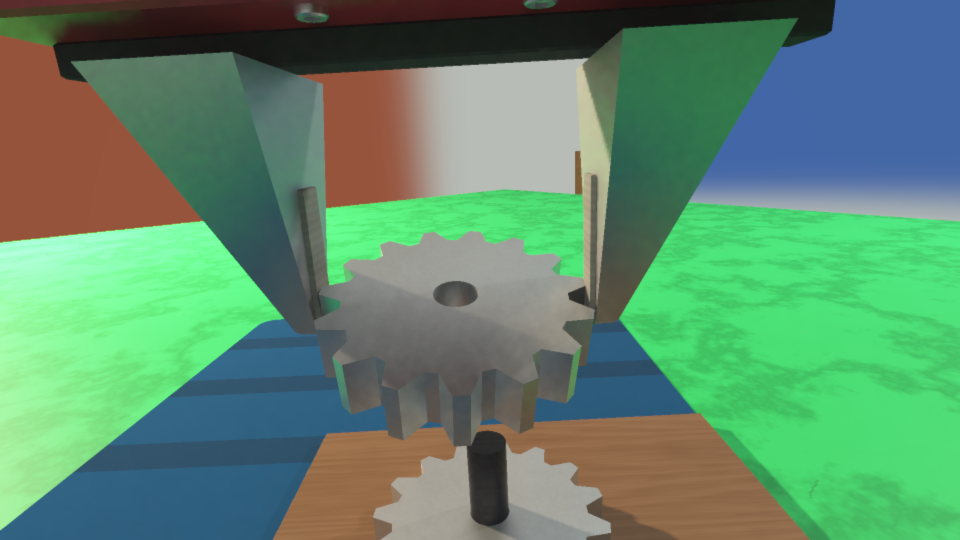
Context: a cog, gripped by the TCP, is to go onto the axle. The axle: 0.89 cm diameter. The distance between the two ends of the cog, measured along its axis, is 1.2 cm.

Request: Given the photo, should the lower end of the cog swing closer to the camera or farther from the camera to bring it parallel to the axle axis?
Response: closer
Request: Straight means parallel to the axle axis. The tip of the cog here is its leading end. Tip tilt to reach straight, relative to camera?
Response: 18° toward the camera.
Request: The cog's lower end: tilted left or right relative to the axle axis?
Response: left
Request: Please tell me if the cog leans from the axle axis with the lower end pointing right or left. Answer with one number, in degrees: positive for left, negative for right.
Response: 3
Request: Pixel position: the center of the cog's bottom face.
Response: [456, 338]
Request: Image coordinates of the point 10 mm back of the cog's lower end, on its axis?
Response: [455, 300]
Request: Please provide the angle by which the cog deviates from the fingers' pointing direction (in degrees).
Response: 18°
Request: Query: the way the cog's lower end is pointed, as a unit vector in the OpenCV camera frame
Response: [-0.01, 0.85, 0.53]
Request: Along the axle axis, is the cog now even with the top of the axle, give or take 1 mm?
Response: no
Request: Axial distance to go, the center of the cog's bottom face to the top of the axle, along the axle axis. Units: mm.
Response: 25 mm
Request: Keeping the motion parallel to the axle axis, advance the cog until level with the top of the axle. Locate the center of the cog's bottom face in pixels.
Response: [463, 440]
